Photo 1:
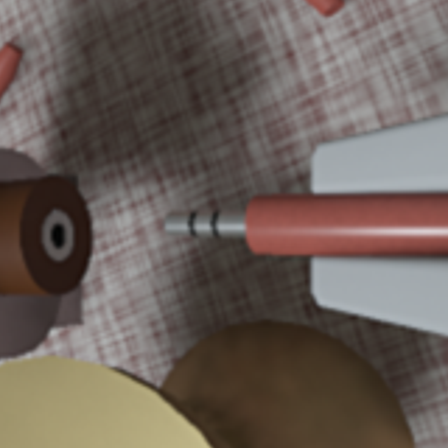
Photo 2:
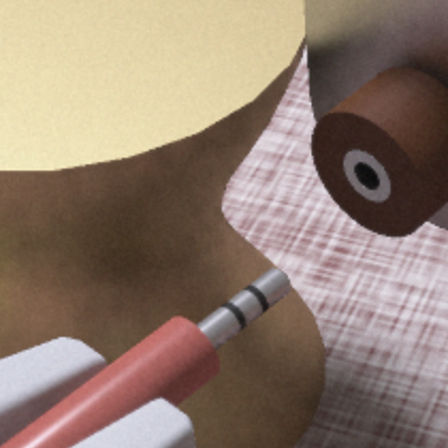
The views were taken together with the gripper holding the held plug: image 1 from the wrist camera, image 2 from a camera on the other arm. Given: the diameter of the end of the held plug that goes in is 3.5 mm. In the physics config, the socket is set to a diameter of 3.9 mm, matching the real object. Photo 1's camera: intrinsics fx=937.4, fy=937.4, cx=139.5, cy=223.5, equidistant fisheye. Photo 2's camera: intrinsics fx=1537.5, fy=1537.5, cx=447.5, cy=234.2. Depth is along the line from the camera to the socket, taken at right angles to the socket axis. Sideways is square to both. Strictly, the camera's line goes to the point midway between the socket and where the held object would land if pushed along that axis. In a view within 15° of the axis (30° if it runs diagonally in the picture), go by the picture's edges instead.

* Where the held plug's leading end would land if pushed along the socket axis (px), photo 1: (72, 229)
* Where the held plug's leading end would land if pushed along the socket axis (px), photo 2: (373, 201)
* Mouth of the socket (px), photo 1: (58, 235)
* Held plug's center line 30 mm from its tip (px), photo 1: (373, 224)

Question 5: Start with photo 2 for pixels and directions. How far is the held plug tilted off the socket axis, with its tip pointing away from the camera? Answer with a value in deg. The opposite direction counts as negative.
-1
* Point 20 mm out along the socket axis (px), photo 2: (255, 267)

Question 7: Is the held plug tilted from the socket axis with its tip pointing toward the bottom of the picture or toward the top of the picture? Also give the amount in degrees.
Down, 2°
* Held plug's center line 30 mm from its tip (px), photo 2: (82, 433)
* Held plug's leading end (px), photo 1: (168, 224)
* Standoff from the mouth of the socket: 16.7 mm
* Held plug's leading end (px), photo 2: (283, 278)
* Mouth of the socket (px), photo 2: (367, 175)

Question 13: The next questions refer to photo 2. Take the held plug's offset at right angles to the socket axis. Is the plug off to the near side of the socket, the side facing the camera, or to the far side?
far

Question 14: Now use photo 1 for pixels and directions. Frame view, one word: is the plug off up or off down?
up
